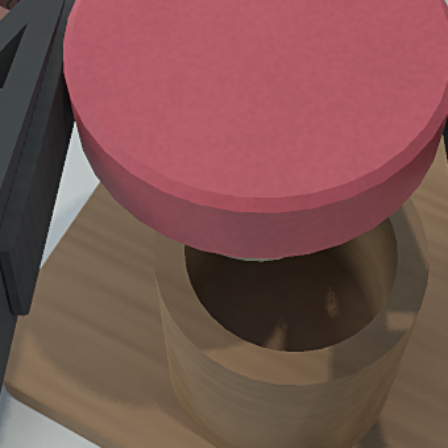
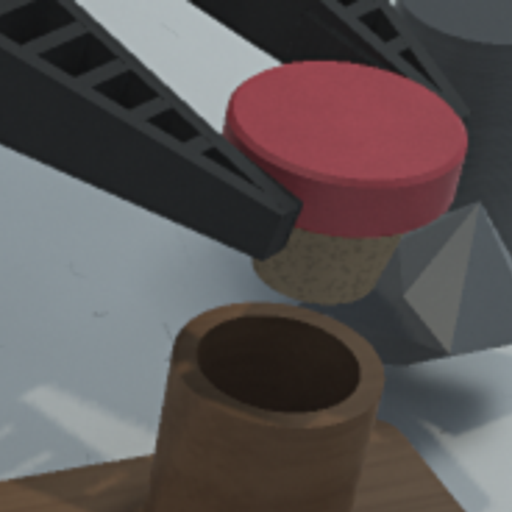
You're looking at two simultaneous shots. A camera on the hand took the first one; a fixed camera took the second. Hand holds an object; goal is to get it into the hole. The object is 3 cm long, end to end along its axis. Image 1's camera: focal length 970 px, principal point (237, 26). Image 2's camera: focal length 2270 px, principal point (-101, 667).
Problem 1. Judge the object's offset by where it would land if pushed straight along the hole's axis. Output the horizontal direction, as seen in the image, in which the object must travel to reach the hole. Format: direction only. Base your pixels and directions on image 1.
right
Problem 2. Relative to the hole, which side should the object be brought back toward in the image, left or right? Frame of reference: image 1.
Right
